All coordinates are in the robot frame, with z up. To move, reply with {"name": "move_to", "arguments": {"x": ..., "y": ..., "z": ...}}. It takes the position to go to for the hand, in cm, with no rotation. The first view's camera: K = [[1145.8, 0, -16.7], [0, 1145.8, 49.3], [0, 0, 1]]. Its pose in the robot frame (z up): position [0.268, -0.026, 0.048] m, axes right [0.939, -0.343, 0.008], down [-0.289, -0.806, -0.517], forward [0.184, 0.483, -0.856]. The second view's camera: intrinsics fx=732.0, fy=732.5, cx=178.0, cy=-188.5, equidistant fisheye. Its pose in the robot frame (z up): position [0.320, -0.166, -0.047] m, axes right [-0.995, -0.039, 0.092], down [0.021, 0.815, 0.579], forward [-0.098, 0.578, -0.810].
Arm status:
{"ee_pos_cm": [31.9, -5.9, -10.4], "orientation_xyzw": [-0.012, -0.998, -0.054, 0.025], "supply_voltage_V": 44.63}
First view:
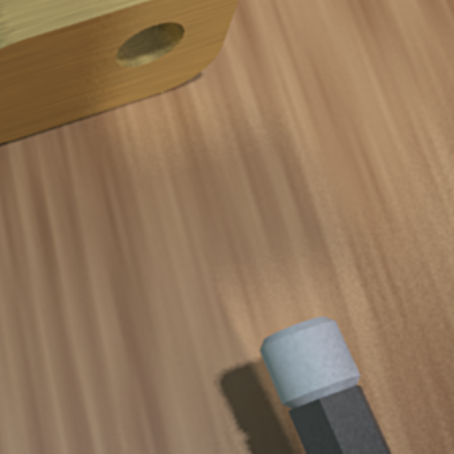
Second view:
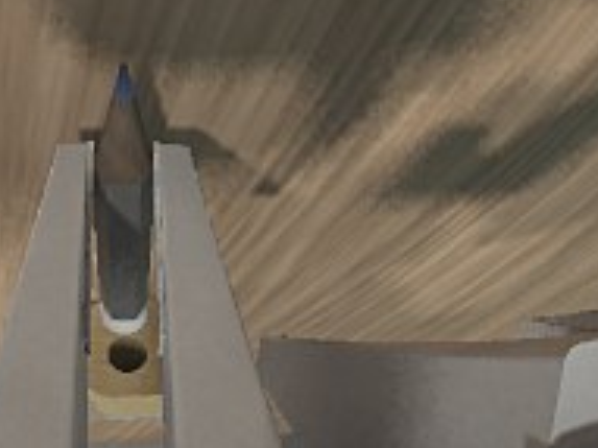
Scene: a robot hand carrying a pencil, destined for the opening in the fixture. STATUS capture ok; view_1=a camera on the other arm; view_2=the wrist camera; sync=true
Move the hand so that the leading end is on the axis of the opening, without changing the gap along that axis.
{"name": "move_to", "arguments": {"x": 31.9, "y": -5.9, "z": -10.4}}
